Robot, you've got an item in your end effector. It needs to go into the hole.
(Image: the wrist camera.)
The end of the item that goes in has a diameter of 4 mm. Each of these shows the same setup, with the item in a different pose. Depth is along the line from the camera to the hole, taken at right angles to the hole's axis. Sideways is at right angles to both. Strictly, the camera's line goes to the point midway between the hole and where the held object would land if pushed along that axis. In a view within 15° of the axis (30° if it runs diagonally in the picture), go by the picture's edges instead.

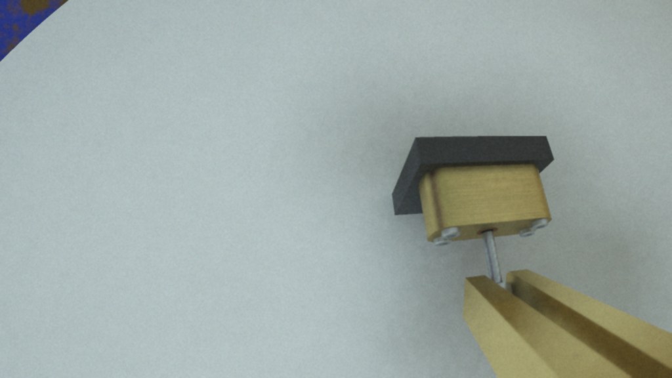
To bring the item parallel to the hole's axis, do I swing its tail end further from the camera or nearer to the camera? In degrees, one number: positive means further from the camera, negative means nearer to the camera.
0
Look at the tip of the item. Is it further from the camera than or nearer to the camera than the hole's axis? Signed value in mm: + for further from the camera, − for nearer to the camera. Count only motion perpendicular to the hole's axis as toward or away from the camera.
0.0
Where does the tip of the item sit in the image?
(487,231)

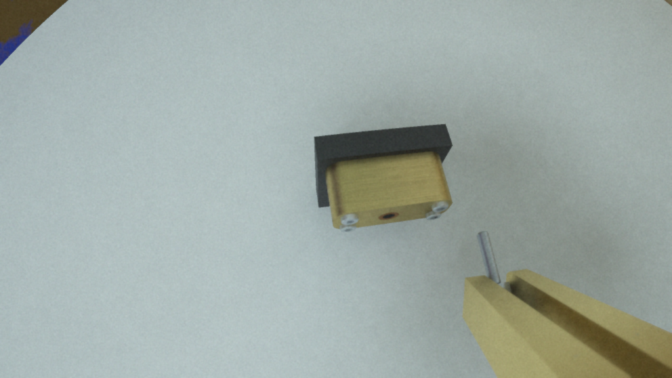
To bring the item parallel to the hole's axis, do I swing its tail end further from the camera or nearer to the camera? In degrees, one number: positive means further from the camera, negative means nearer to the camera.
-1
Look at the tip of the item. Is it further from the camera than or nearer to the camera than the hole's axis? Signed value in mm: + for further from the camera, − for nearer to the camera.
-5.8
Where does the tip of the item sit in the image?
(482,232)

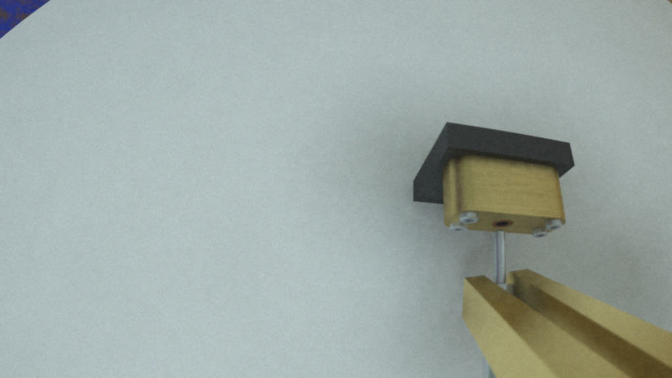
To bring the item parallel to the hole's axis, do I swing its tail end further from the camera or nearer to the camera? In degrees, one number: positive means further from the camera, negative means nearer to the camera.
-3
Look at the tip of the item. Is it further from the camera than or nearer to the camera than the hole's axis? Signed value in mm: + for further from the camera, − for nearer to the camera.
-1.9
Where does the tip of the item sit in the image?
(499,230)

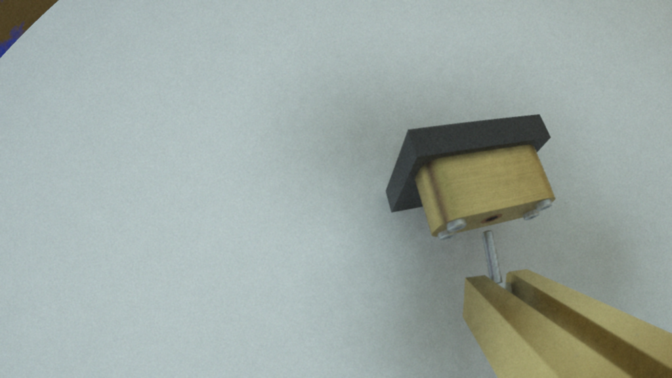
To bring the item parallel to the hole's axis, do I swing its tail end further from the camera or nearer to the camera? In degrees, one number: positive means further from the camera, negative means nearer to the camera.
3
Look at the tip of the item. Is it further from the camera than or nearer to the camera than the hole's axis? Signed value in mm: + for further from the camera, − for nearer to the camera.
5.1
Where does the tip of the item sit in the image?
(487,231)

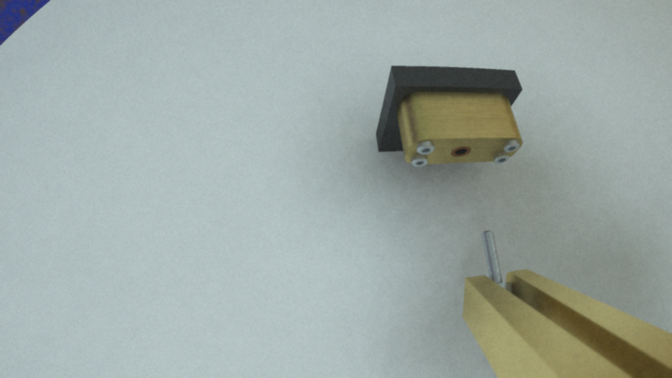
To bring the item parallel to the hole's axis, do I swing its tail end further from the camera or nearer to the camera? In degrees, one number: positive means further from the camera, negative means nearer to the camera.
0
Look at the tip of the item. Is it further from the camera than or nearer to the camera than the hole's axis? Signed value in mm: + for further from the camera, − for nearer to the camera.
2.1
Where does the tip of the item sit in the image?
(487,231)

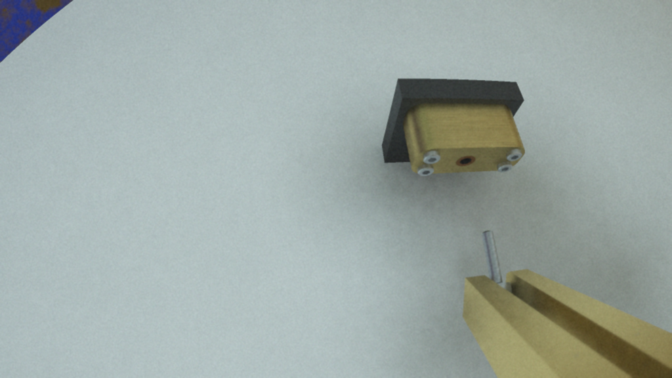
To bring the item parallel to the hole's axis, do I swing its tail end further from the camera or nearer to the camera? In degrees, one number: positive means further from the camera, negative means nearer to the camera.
-2
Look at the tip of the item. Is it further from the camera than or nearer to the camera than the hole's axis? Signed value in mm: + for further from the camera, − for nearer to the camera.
-2.6
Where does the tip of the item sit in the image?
(487,231)

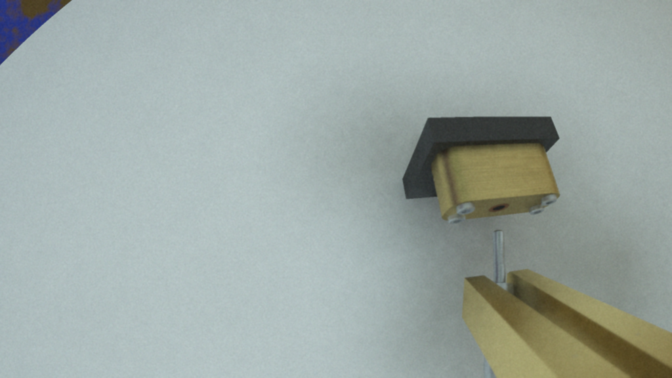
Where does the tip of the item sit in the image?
(498,231)

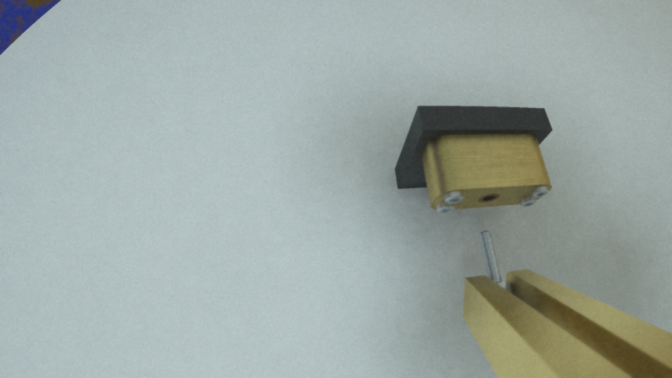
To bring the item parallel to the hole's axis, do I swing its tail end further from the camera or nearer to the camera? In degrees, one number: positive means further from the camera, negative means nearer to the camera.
1
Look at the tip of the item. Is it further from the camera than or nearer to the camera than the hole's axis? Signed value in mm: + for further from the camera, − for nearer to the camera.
0.7
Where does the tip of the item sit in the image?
(484,232)
